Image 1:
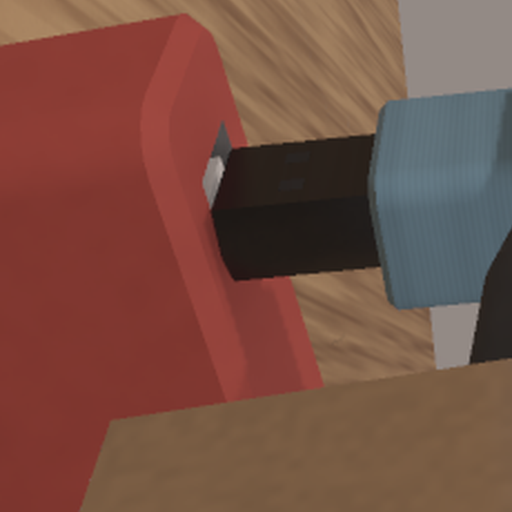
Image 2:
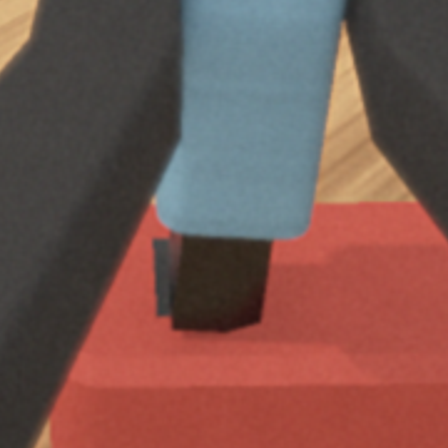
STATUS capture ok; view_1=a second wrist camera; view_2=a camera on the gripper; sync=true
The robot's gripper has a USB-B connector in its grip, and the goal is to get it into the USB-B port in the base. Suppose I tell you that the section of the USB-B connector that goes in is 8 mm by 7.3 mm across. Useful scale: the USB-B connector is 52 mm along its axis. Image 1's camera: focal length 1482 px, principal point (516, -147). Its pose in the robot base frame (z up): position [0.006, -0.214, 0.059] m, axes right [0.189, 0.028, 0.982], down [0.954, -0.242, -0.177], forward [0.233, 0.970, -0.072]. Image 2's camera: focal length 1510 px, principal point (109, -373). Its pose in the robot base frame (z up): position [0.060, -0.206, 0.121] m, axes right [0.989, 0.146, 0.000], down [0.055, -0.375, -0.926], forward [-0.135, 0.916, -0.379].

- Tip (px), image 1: (228, 218)
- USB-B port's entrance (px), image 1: (226, 190)
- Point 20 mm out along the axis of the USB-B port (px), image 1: (480, 148)
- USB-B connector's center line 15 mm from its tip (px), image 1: (424, 199)
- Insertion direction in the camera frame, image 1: [-0.98, 0.18, 0.07]
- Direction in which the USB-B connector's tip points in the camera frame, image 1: [-0.99, 0.11, 0.05]
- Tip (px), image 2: (213, 295)
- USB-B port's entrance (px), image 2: (200, 275)
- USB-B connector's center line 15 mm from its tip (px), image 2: (232, 149)
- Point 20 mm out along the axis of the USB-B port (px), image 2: (206, 80)
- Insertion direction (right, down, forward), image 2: [0.00, 0.93, 0.38]
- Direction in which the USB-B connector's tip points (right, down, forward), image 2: [-0.07, 0.92, 0.38]
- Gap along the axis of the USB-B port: 0 mm
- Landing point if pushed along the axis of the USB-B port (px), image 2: (213, 299)
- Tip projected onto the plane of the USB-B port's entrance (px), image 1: (223, 219)

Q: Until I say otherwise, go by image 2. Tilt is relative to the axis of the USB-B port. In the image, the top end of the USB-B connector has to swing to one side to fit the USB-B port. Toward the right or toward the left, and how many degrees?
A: Toward the left, 4°

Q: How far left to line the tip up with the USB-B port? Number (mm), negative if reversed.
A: 1

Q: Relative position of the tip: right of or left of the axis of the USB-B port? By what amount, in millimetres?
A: 1 mm right

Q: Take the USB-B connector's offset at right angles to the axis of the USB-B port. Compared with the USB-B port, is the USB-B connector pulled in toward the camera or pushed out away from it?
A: Pulled in

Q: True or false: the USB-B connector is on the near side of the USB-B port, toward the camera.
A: True
